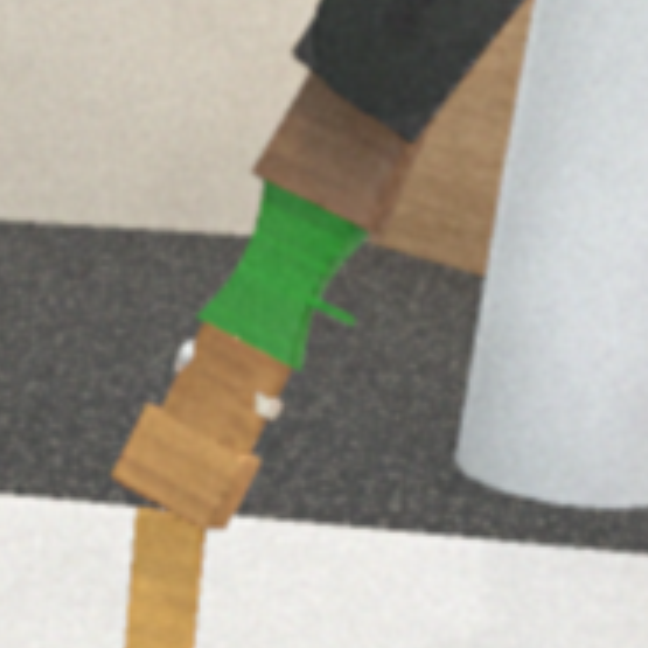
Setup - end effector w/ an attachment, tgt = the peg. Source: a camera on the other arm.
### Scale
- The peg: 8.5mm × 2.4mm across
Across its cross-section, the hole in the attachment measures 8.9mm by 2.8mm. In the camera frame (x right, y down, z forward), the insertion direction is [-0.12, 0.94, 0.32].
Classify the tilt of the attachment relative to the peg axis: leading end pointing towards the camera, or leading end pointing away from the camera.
Towards
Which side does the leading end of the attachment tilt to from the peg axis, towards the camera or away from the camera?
Towards
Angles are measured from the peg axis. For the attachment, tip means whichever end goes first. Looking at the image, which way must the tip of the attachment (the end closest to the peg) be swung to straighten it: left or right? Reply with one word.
right
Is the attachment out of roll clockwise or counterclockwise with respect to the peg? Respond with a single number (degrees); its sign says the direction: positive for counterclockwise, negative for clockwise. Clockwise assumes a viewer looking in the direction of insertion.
-9
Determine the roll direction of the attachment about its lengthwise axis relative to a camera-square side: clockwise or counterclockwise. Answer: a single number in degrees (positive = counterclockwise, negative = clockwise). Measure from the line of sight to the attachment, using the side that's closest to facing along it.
-20
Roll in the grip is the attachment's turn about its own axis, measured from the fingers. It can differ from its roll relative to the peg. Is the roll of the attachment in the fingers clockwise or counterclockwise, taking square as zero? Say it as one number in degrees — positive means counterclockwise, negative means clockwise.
-16
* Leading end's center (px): (168, 505)
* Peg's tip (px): (171, 515)
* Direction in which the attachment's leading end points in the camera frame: [-0.45, 0.88, 0.16]
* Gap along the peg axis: 2 mm
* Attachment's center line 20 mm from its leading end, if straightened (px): (184, 322)
